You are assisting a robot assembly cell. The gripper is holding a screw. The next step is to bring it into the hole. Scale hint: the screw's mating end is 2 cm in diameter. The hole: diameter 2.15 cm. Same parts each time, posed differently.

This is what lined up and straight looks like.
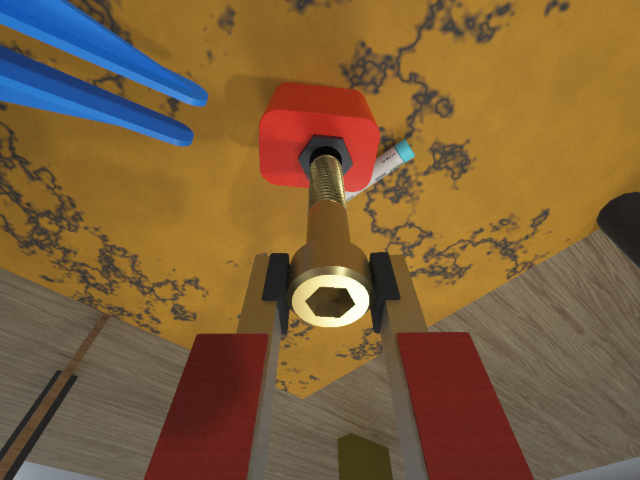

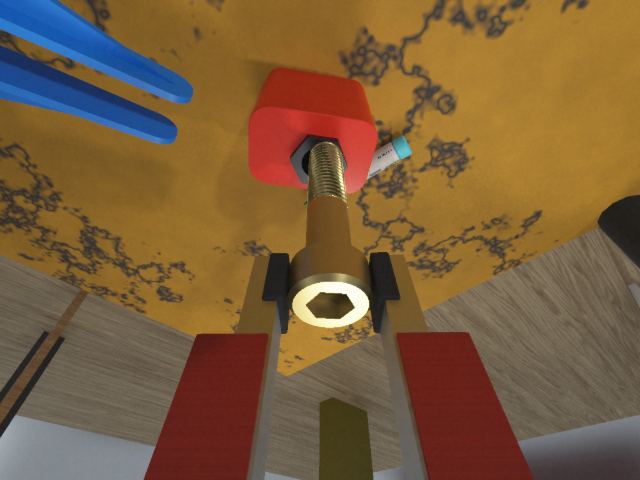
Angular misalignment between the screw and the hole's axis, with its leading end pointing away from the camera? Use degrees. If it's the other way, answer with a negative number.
-0.2
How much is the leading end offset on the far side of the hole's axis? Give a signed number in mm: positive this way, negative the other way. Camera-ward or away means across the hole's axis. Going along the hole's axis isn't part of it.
-5.3
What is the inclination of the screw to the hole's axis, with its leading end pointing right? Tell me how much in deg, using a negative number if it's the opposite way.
-0.4
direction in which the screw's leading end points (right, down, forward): [0.00, -0.68, 0.74]

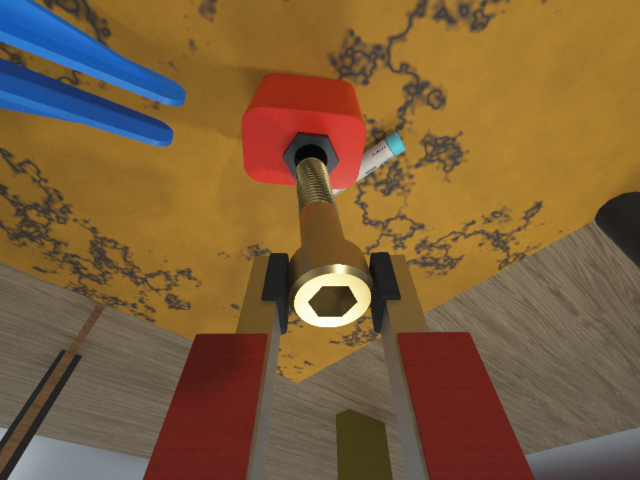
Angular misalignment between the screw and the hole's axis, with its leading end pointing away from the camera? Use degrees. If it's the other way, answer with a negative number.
4.8
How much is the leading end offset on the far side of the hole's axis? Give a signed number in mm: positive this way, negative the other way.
3.9
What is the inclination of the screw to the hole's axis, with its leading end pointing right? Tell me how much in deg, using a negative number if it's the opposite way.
-5.0
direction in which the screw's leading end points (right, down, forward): [-0.09, -0.59, 0.80]

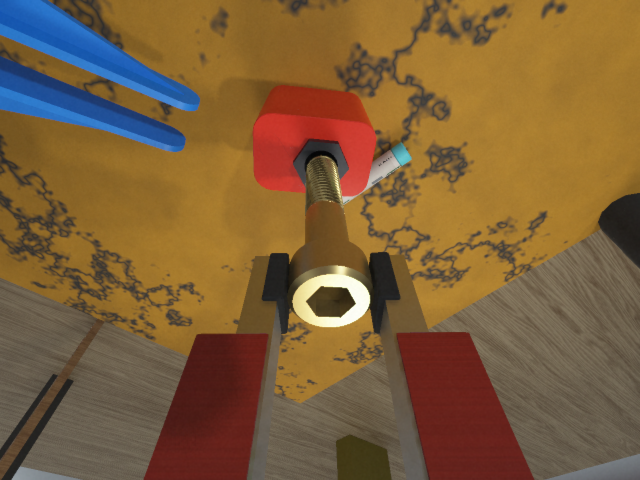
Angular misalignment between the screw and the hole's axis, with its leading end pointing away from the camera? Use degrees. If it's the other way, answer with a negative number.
0.2
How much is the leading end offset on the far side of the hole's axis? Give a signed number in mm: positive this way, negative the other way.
-0.2
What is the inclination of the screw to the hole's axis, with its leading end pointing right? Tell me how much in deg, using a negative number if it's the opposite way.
-0.9
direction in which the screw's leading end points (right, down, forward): [-0.03, -0.60, 0.80]

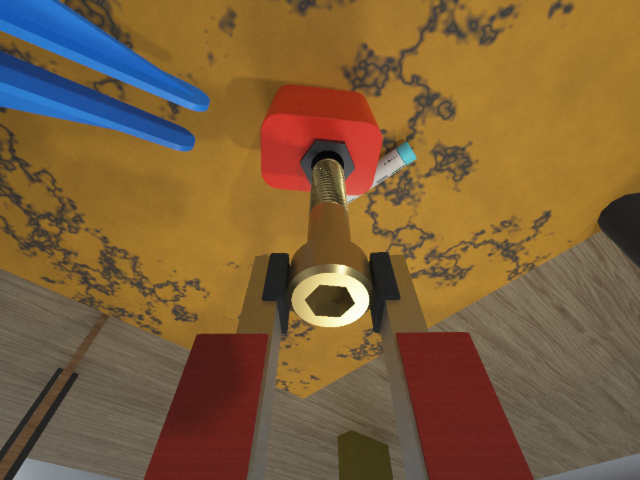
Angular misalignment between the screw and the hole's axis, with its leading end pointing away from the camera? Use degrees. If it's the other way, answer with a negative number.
2.0
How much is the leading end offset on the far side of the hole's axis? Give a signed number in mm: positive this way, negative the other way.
0.7
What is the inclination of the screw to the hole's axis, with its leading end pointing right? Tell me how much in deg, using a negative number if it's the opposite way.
0.6
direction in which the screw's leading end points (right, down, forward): [0.01, -0.58, 0.81]

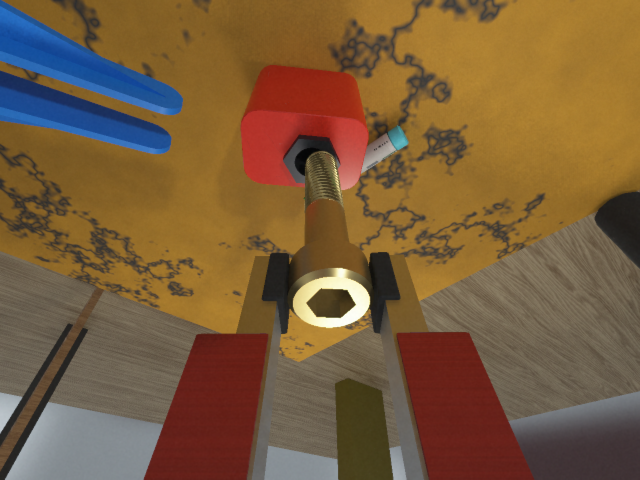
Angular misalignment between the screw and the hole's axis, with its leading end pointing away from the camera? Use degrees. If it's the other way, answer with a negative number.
6.7
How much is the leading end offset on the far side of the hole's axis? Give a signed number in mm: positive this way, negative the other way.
-0.5
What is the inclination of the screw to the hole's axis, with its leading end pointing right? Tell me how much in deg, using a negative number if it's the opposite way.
-1.5
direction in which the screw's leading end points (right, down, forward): [-0.03, -0.63, 0.78]
